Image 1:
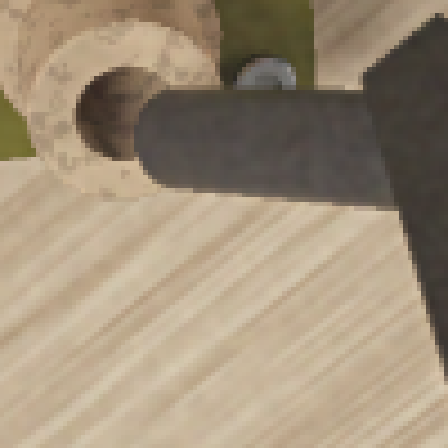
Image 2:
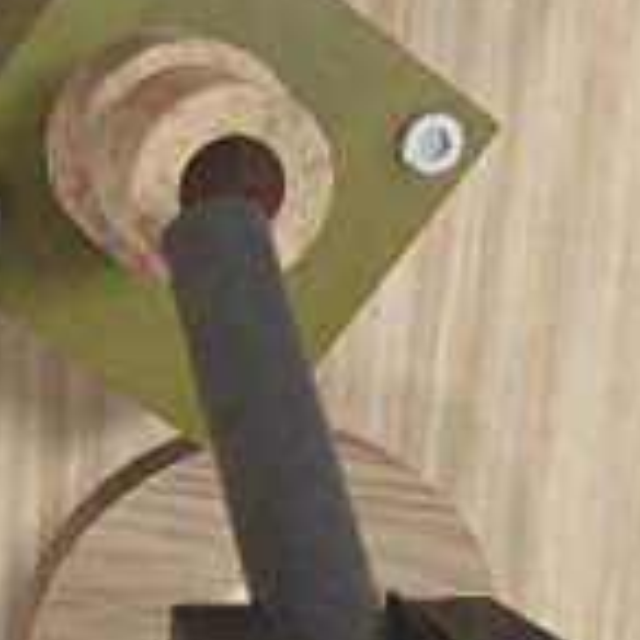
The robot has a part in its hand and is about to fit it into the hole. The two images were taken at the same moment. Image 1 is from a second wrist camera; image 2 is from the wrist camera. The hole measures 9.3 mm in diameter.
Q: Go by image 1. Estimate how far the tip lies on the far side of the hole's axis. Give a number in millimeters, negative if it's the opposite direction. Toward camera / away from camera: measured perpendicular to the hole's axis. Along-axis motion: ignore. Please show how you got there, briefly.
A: Image 1: tip at [178, 137], hole at [126, 114]
Image 2: tip at [214, 235], hole at [232, 189]
Let g be the gap along the axis, d the offset away from image 1's camera, and s the offset to the right in image 1
s ≈ 3.7 mm
In image 1 it looks 3.1 mm out along the axis: 0.45 g + 0.89 d - 0.02 s = 3.1
In image 2 it looks 0.8 mm out along the axis: 0.33 g - 0.94 d + 0.1 s = 0.8
Solving: g = 4.7 mm, d = 1.2 mm
So: 1.2
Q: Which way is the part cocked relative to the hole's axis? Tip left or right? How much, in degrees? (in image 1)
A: 30° left
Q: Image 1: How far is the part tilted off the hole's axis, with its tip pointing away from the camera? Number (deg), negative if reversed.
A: 16
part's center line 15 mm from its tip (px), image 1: [280, 143]
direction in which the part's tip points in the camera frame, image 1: [-0.46, 0.02, 0.89]
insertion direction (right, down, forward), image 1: [-0.06, -0.40, 0.92]
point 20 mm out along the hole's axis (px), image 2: [307, 236]
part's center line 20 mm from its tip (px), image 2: [265, 422]
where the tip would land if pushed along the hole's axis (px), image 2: [199, 223]
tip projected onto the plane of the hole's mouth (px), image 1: [170, 113]
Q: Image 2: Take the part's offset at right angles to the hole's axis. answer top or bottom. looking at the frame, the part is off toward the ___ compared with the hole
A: bottom
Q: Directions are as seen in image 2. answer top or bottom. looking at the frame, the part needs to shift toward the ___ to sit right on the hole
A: top
